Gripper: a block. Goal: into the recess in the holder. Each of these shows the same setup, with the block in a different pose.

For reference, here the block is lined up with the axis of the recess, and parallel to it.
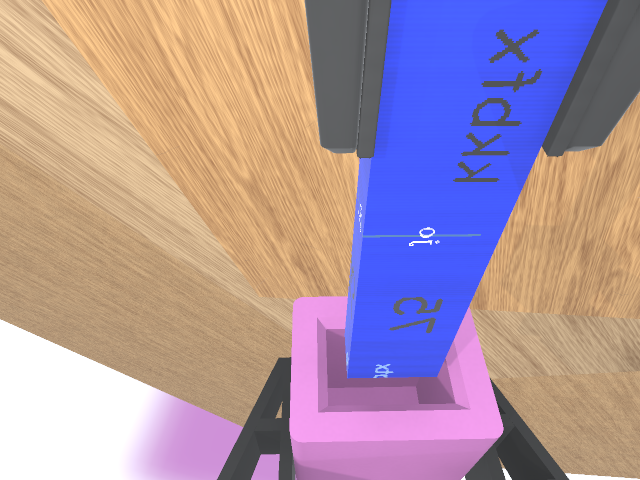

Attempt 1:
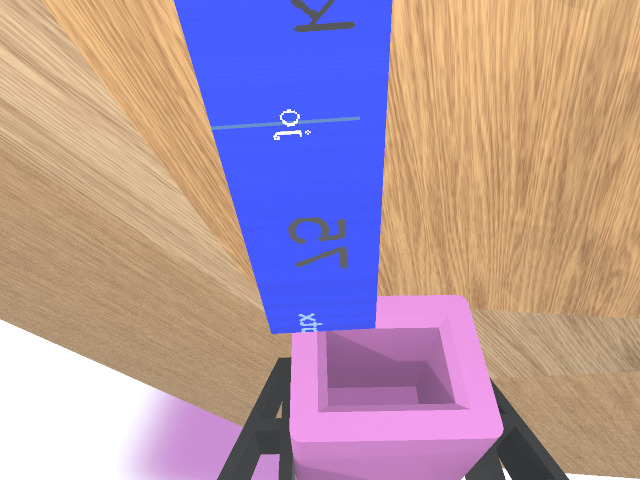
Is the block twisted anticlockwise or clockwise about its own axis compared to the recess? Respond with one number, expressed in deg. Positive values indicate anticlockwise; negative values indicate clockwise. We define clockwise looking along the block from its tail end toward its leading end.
0

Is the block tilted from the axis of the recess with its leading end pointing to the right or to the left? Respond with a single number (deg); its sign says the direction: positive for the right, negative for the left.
4

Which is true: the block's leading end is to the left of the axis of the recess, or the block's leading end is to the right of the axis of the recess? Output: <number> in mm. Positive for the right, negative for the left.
-13
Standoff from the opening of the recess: 17 mm

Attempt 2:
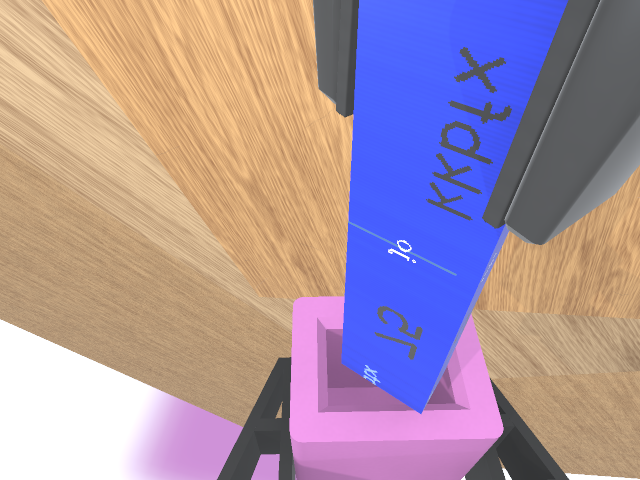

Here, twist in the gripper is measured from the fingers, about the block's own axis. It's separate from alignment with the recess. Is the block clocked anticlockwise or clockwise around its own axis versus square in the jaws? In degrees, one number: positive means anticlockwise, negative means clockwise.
19

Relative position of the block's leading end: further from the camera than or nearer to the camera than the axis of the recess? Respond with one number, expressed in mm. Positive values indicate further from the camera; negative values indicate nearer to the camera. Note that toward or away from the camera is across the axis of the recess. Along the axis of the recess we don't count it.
-3

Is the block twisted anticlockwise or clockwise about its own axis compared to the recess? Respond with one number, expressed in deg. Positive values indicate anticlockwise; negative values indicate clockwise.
-36

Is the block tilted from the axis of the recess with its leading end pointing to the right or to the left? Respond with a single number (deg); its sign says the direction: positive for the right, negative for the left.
1

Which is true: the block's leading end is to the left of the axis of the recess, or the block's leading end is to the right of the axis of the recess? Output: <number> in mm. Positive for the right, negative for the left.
1
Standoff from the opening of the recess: 2 mm

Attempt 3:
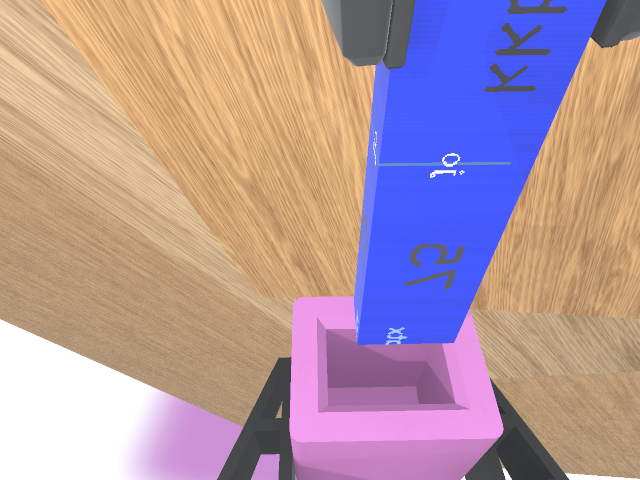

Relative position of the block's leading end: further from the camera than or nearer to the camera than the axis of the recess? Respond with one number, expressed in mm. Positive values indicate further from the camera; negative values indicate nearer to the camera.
2

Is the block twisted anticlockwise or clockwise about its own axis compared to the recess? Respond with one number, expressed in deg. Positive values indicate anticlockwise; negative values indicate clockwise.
0

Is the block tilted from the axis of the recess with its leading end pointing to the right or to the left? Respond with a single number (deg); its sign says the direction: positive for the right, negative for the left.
0

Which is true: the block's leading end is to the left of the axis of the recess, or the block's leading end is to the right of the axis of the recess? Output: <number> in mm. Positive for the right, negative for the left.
1
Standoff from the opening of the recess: 11 mm

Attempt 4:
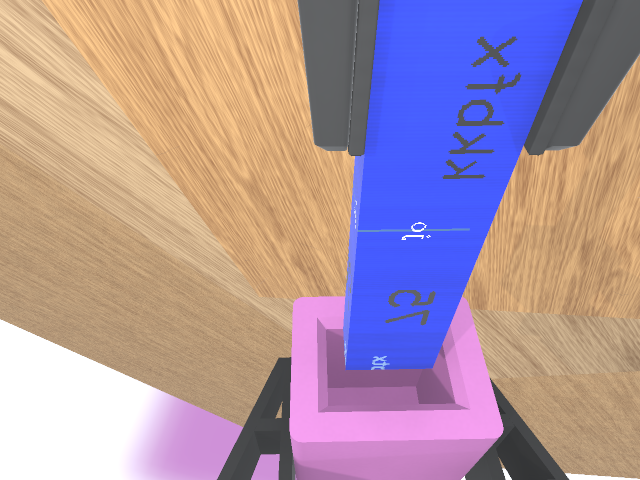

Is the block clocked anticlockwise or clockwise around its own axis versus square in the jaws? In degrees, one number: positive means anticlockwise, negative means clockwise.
0

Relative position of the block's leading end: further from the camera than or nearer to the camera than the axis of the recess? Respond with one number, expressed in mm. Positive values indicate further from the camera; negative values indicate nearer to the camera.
2

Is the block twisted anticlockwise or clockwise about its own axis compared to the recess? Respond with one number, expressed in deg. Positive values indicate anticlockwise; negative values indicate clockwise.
0

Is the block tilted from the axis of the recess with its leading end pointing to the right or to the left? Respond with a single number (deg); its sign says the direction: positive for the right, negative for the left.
0

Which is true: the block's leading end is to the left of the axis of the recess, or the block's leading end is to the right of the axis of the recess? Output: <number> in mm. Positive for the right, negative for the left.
-1
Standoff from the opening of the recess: 0 mm

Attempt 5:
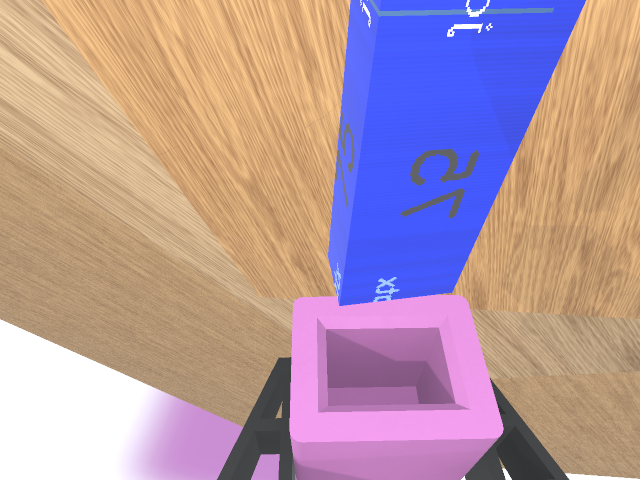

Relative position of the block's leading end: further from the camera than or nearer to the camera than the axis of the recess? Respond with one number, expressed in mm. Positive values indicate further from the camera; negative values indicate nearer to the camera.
-1

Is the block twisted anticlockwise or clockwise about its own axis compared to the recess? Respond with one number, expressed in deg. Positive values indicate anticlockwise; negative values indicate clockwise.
9

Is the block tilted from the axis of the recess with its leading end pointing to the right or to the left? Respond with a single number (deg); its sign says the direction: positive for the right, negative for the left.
-2

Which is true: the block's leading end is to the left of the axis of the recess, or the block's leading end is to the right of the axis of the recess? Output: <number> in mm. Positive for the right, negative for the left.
-3
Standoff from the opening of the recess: 27 mm

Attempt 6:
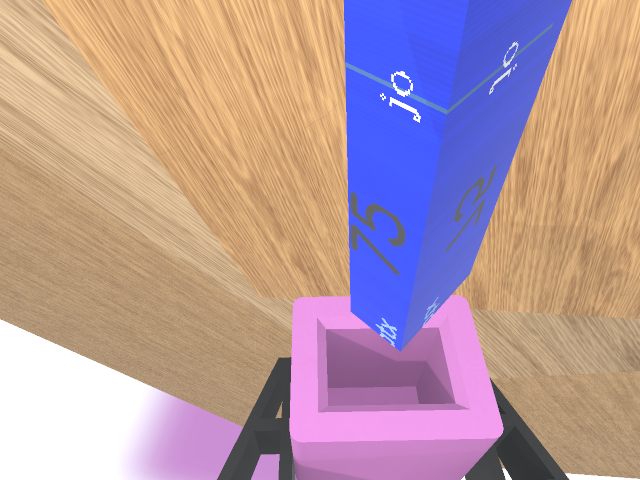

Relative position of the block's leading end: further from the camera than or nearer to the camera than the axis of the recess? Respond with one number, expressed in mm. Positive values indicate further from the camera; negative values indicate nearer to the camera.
-2

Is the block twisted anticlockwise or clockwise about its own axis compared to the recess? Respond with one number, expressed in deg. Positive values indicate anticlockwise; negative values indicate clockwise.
45

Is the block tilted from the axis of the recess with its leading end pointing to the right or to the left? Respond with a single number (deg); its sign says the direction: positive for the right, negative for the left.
2

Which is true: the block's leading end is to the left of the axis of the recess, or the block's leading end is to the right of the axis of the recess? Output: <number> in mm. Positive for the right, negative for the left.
1
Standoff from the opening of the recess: 26 mm

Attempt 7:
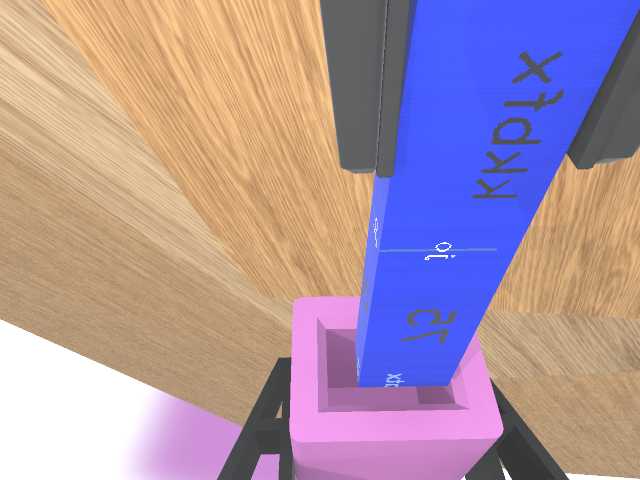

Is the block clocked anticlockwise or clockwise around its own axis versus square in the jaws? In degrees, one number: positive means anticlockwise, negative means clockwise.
0

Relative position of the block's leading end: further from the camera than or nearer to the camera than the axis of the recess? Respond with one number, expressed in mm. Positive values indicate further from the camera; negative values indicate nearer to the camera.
0

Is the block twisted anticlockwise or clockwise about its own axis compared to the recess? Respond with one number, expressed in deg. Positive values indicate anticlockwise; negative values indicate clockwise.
0

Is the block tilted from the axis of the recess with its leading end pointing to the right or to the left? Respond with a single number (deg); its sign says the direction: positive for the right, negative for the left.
0

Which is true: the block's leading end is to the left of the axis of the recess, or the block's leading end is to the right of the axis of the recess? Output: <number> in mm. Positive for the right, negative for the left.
2
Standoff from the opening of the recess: 1 mm
